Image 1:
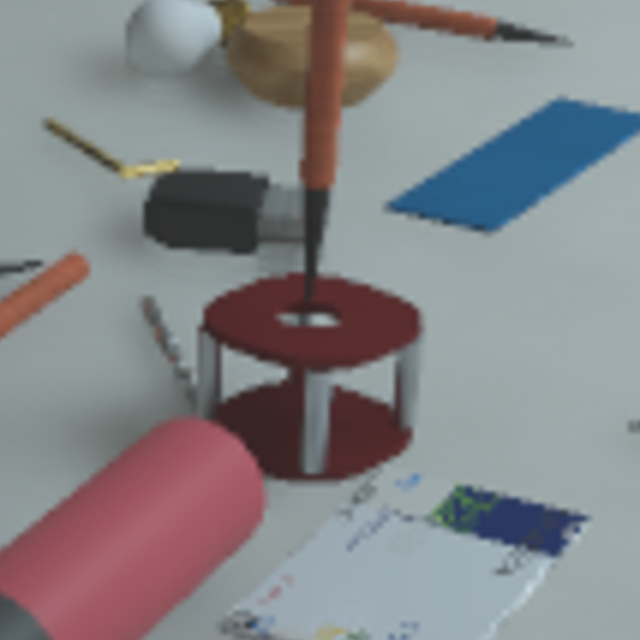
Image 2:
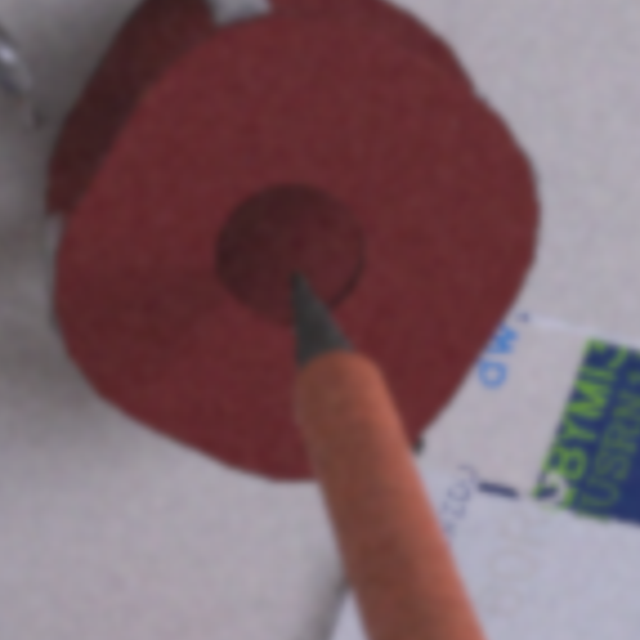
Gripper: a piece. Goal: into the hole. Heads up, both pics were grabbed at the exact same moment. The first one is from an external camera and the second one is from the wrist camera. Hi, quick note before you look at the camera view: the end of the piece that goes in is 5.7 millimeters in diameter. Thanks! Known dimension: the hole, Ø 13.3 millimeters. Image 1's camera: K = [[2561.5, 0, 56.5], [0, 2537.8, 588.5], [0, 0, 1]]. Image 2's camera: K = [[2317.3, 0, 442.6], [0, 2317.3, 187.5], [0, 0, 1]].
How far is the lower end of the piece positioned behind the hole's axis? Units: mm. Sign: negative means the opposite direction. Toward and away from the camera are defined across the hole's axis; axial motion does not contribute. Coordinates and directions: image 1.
-1
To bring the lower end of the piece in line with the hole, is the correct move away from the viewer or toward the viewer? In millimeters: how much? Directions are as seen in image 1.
away, 1 mm
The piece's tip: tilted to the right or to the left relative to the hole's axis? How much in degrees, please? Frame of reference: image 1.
0°
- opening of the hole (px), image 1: (308, 313)
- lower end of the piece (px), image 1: (309, 300)
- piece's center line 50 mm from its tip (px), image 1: (326, 55)
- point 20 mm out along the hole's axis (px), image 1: (314, 219)
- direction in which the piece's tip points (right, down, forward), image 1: [-0.02, 0.87, 0.49]
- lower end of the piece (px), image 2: (295, 276)
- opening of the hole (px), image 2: (290, 255)
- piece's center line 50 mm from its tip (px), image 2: (391, 545)
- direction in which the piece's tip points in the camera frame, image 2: [-0.18, -0.32, 0.93]
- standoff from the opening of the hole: 3 mm
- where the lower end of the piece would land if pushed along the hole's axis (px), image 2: (291, 264)
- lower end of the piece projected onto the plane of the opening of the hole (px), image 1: (308, 315)
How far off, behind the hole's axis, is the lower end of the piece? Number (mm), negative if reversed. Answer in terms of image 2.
+1
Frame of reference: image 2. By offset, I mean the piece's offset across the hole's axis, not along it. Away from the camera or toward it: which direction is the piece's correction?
Toward the camera.
